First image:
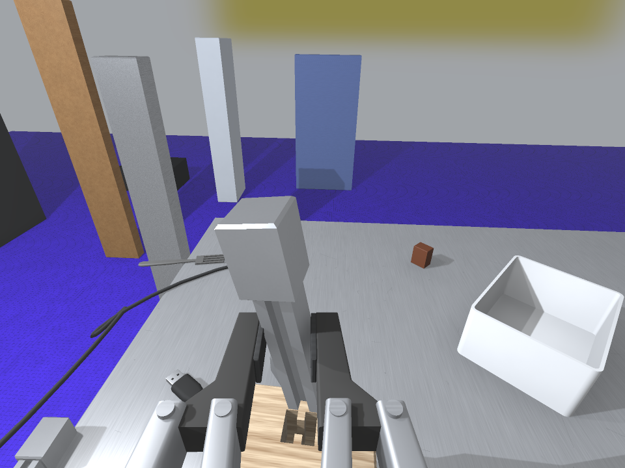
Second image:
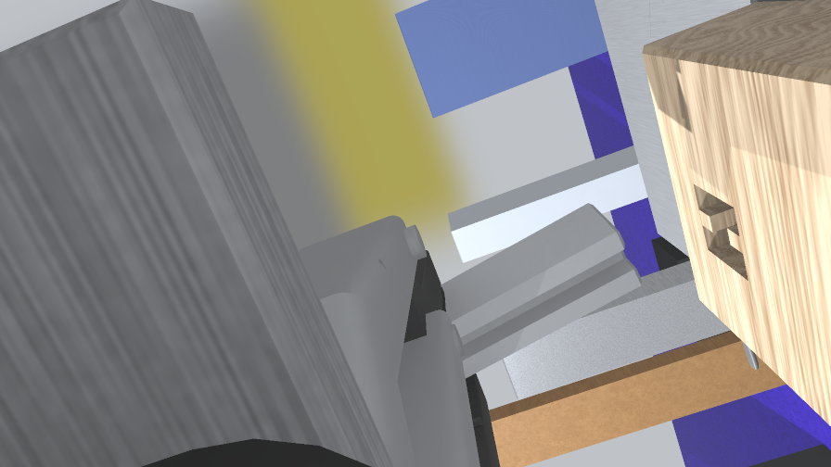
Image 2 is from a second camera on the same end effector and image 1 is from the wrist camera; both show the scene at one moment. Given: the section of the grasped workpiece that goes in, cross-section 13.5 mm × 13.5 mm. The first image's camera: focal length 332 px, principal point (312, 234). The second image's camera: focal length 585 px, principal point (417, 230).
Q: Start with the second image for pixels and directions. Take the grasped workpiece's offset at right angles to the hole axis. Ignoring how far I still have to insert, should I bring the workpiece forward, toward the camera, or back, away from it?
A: I should bring it forward.
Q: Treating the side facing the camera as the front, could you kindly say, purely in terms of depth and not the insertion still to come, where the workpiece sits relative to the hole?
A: Behind it
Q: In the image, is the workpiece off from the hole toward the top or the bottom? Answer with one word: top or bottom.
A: top
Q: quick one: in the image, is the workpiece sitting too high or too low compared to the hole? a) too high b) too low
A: a
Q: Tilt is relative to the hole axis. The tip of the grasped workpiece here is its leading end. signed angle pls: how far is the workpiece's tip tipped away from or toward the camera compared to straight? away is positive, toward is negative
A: -3°
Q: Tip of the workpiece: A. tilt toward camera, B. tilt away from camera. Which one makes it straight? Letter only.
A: B
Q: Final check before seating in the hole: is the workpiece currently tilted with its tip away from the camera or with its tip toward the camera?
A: It is tilted with its tip 3° toward the camera.
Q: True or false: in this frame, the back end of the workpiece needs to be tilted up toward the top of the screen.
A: True
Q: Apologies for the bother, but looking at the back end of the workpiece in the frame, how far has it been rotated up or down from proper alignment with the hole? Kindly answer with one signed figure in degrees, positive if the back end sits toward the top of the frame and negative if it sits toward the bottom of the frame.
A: -9°
